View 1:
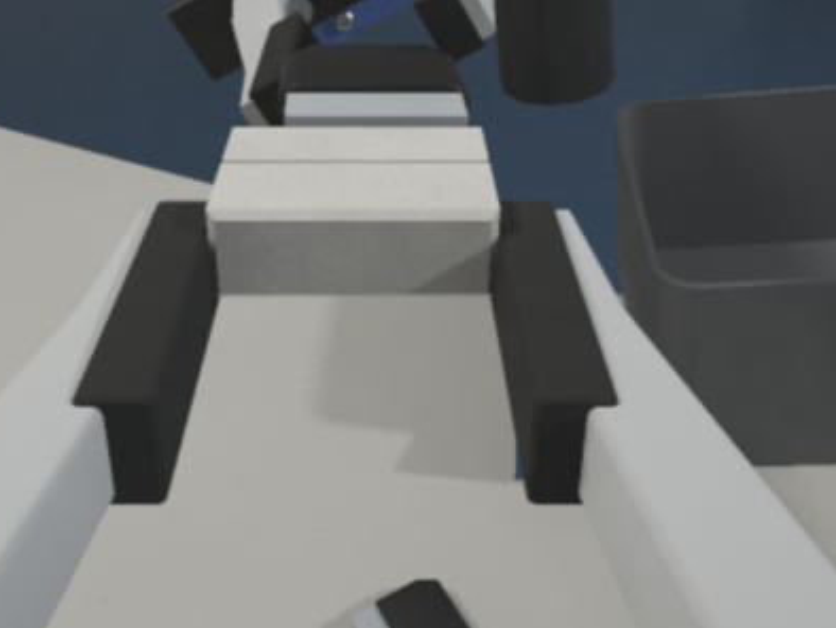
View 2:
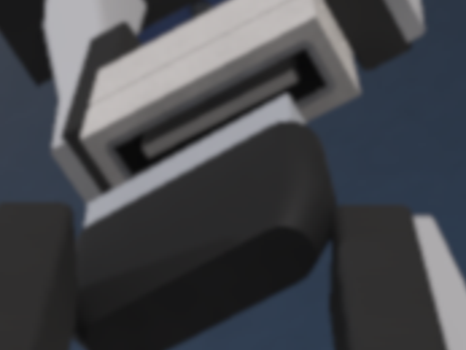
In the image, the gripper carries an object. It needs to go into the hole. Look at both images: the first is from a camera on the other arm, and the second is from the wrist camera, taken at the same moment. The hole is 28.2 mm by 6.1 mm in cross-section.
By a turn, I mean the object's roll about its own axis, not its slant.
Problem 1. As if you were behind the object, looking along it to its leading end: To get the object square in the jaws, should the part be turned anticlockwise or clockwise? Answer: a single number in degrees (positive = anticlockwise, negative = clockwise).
-31
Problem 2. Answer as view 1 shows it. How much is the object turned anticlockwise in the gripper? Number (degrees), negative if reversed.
-31
